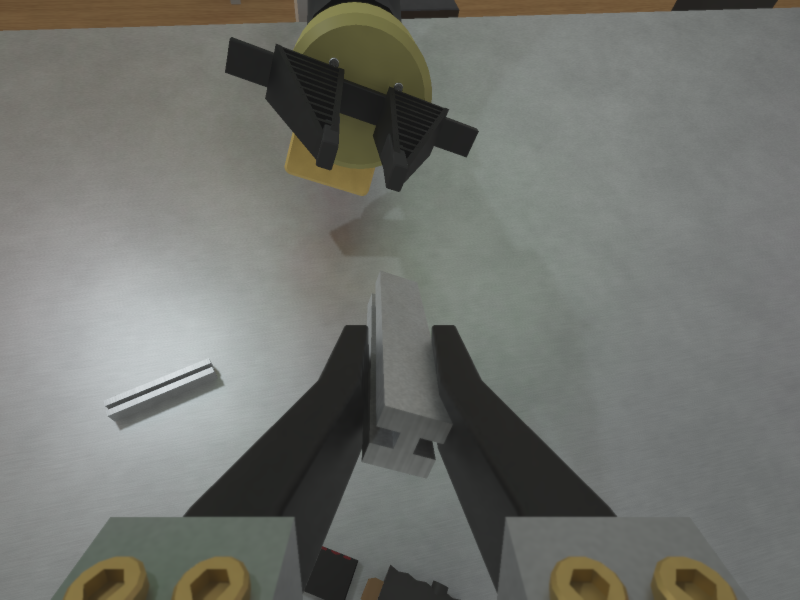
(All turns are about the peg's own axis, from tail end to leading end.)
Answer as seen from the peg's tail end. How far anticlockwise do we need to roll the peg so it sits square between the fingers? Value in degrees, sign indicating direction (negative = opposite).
20
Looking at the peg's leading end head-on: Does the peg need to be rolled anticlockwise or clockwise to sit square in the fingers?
Clockwise
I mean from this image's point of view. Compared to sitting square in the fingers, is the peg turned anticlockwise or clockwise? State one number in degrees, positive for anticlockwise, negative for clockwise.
-20
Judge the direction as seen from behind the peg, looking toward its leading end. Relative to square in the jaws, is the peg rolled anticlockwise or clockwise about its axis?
Clockwise
